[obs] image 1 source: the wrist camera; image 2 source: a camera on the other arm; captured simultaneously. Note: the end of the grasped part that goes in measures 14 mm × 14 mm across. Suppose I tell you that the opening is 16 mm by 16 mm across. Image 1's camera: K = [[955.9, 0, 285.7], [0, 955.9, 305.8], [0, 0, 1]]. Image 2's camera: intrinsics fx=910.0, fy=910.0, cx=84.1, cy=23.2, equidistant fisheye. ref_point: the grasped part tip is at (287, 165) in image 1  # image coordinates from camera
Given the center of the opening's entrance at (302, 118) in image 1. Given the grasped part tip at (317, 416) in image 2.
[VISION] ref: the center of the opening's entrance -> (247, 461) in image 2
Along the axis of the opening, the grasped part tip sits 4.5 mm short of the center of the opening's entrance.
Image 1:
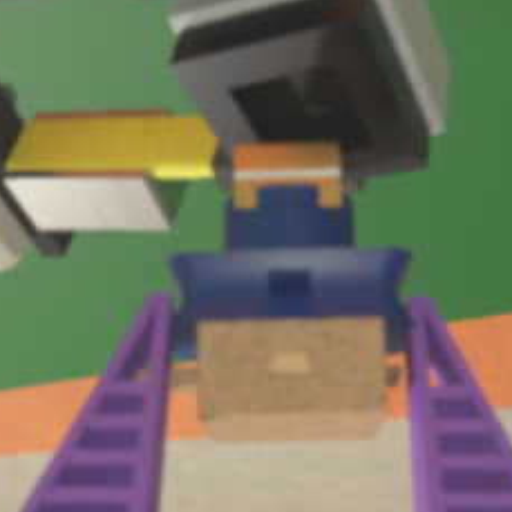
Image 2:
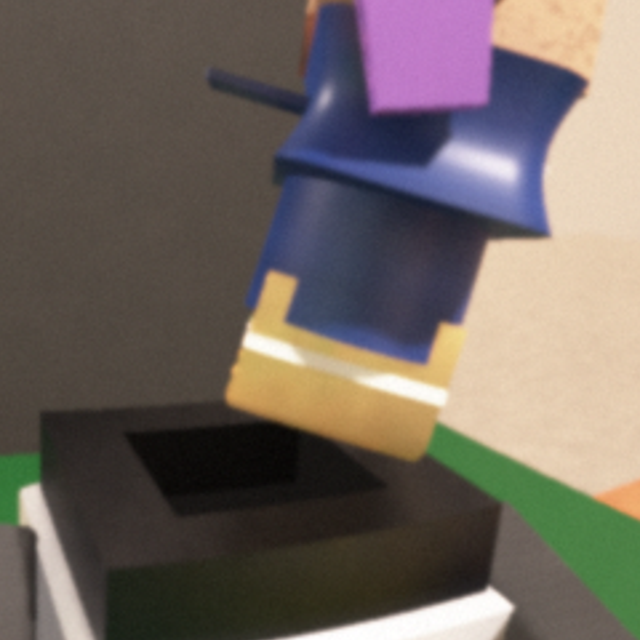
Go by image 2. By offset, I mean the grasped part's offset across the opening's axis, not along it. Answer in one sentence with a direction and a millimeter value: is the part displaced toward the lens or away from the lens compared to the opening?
It is displaced 1.3 mm toward the lens.
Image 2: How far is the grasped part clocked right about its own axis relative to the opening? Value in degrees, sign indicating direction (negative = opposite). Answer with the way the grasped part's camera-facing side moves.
-24
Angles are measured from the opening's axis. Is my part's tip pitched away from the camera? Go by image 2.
No.
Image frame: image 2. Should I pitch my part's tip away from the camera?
Yes.
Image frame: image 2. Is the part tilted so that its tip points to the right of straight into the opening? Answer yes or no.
no
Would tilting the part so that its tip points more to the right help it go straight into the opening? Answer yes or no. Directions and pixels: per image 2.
yes
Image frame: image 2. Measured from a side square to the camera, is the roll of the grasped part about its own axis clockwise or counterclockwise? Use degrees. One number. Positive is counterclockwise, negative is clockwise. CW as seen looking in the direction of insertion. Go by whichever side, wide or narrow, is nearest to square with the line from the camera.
6
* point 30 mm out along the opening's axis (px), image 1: (266, 293)
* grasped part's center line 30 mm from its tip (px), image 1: (292, 371)
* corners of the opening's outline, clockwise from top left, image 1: (226, 88), (334, 63), (374, 147), (274, 166)
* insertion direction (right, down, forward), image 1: [0.16, -0.82, 0.55]
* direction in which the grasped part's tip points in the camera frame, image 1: [-0.02, -0.95, 0.31]
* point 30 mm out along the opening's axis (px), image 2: (264, 69)
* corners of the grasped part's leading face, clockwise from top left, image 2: (235, 376), (389, 423), (414, 461), (228, 404)
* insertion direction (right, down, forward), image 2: [-0.02, 1.00, -0.07]
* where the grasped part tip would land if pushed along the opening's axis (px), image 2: (312, 470)
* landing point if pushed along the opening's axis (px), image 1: (292, 142)
